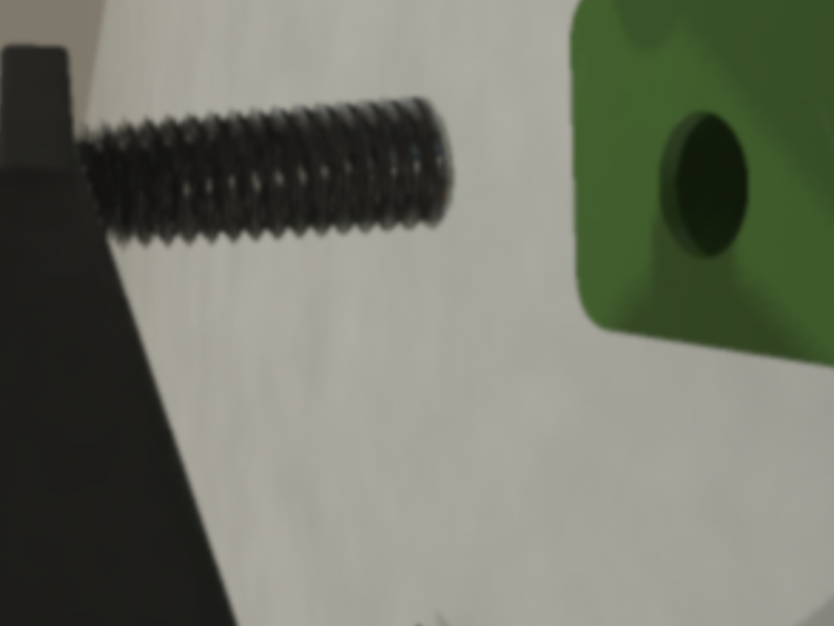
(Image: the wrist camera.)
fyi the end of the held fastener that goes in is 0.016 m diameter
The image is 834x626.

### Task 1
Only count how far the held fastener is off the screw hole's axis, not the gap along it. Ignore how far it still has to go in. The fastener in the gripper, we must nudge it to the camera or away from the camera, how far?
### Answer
To the camera, 2.2 mm.
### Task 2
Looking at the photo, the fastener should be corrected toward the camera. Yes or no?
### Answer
Yes
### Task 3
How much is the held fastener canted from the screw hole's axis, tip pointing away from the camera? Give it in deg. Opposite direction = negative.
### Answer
-1
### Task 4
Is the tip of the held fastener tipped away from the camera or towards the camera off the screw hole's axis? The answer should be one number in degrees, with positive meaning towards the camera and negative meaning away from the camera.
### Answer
1
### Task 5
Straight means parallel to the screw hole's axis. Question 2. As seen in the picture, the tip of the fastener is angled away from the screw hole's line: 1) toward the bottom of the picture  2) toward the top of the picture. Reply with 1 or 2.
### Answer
2
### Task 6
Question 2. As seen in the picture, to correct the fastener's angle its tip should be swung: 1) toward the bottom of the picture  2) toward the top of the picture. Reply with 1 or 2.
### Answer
1
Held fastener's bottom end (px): (429, 161)
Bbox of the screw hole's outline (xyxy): [658, 110, 749, 258]
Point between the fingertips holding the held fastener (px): (28, 165)
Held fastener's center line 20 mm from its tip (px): (258, 173)
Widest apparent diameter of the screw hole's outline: 148 px
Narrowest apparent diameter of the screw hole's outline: 90 px
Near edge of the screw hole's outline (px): (749, 186)
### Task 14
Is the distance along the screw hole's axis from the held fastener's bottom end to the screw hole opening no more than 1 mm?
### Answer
No
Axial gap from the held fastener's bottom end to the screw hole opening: 30.4 mm
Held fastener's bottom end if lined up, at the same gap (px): (436, 173)
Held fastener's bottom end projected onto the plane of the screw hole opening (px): (689, 171)
